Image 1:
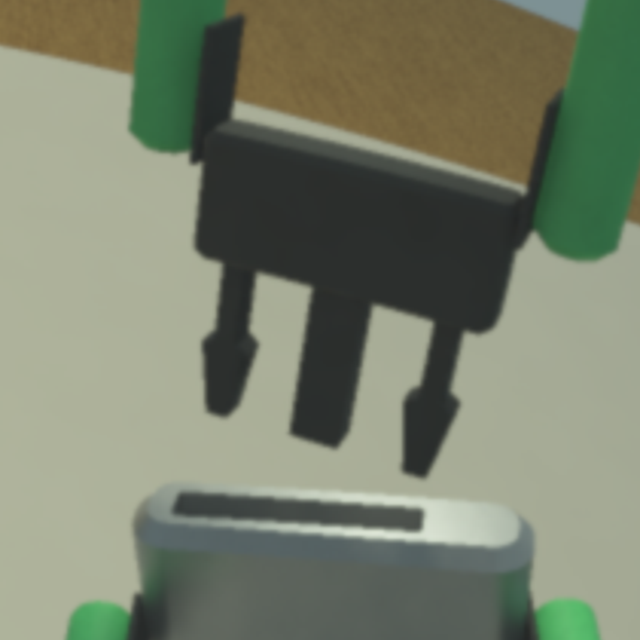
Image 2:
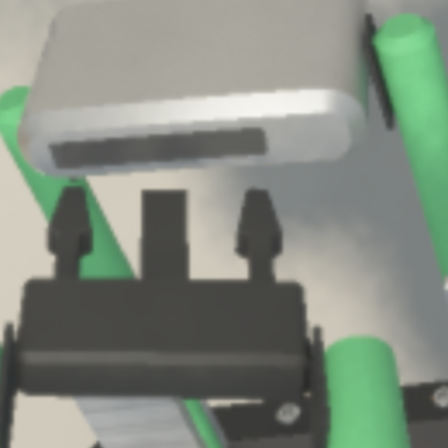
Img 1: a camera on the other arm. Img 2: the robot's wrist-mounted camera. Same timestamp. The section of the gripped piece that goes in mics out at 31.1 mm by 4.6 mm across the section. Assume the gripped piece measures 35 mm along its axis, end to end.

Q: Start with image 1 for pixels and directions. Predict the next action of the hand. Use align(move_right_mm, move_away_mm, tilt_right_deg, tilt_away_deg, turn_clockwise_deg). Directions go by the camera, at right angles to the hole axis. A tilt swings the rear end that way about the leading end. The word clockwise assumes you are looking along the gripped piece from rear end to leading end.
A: align(-2.8, 0.2, -9, -3, -12)
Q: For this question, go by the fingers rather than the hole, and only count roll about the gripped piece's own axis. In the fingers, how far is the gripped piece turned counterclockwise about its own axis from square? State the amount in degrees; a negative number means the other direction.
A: 0.0
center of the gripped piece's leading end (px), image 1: (318, 436)
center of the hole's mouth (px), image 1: (297, 511)
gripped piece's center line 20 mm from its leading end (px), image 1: (344, 284)
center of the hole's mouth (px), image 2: (157, 148)
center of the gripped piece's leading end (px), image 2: (165, 200)
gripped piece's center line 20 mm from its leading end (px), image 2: (163, 297)
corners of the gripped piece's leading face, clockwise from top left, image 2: (61, 186), (268, 188), (266, 215), (63, 213)
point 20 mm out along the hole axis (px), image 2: (136, 247)
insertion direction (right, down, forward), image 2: [0.13, -0.77, 0.63]
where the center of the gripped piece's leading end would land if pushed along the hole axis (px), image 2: (175, 146)
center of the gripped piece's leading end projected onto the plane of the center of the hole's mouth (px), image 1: (319, 511)
